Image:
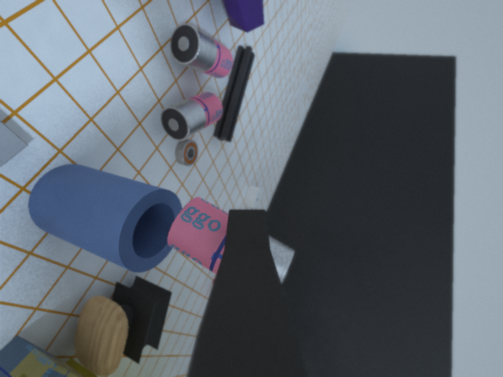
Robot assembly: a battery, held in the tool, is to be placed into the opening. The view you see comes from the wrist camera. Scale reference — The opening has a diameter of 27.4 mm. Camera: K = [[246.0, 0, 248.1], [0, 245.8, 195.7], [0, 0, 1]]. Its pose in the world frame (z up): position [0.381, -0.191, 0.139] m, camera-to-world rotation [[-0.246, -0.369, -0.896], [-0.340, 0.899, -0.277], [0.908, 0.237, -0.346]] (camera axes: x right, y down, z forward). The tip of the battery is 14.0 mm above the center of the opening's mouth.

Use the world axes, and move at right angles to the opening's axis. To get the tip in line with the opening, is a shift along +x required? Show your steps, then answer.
Move toward the bottom of the picture ≈ 8.7 mm, along [-0.07, 1.00, 0.00]
Move to the far side ≈ 1.0 mm, along [-1.00, -0.07, 0.00]
x: 8.7 × -0.07 + 1.0 × -1.0 = -1.6 mm
=> No
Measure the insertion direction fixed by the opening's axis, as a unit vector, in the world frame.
[0.00, 0.00, -1.00]
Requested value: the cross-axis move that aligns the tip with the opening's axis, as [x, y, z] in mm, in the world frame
[-1.6, 8.6, 0.0]
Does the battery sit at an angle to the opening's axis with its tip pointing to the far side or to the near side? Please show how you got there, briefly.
If it were straight, the battery would be seen about 58° from end-on
It's seen about 71° from end-on
Its rear end leans 71 - 58 = 13° to the far side, so its tip points to the near side
=> Near side
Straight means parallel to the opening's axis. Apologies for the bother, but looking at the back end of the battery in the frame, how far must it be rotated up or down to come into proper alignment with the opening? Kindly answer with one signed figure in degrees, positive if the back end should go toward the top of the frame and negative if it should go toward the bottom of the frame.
+11°
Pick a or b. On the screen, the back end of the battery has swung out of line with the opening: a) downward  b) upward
a
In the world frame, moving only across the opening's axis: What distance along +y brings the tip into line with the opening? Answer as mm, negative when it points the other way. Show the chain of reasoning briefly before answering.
Move toward the bottom of the picture ≈ 8.7 mm, along [-0.07, 1.00, 0.00]
Move to the far side ≈ 1.0 mm, along [-1.00, -0.07, 0.00]
y: 8.7 × 1.0 + 1.0 × -0.07 = 8.6 mm
=> 8.6
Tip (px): [185, 220]
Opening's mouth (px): [155, 230]
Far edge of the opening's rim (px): [171, 235]
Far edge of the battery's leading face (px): [193, 223]
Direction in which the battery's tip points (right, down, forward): [-0.87, -0.47, 0.16]
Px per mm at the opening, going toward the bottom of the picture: 2.1
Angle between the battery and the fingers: 67°
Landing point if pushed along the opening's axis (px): [161, 213]
